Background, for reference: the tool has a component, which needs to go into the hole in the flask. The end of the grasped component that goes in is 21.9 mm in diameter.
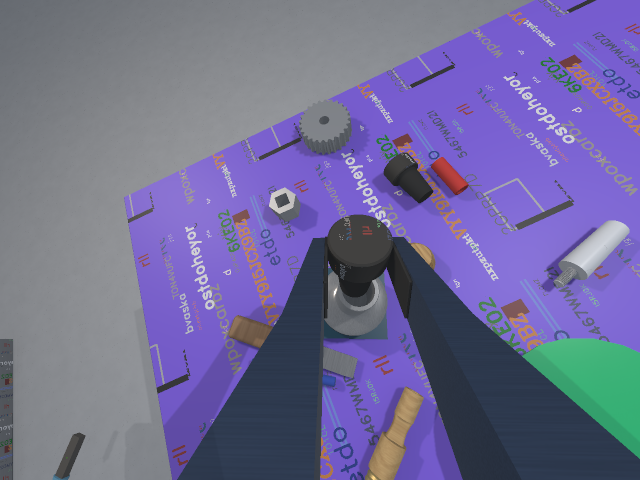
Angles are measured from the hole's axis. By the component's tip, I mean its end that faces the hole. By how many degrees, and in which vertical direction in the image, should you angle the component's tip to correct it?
18° up
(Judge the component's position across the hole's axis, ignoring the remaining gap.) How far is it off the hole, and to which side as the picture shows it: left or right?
5 mm to the left
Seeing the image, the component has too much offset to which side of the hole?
The left
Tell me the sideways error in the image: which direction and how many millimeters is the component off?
Left, 5 mm
